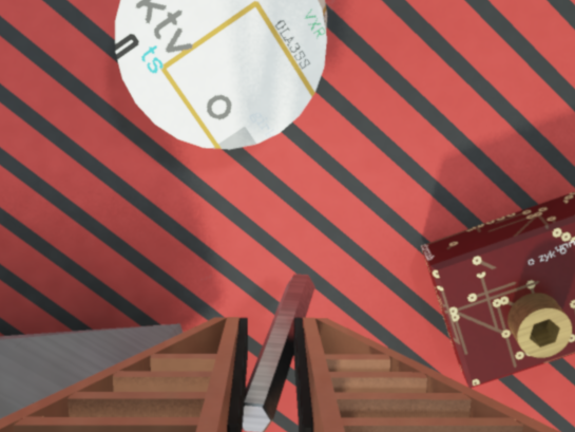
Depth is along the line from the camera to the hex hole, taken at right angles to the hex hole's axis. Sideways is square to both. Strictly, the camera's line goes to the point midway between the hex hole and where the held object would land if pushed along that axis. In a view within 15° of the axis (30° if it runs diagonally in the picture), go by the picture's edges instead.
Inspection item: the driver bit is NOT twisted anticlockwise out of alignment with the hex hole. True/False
True

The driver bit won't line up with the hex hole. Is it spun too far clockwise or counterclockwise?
It's spun 21° too far clockwise.

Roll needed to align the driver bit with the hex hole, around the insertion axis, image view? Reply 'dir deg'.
ccw 21

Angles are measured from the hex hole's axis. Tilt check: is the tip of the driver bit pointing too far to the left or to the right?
right

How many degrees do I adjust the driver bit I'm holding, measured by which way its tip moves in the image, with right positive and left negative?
-9°

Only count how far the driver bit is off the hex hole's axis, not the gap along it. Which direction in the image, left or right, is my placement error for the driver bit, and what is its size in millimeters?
Left, 33 mm

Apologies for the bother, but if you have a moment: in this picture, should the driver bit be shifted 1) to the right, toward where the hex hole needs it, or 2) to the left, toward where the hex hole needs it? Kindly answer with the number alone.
1

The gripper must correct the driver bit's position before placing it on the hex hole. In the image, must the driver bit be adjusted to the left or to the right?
To the right

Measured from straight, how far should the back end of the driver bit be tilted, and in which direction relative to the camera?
5°, away from the camera

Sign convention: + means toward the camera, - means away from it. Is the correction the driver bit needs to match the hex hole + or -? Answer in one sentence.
The correction is -.
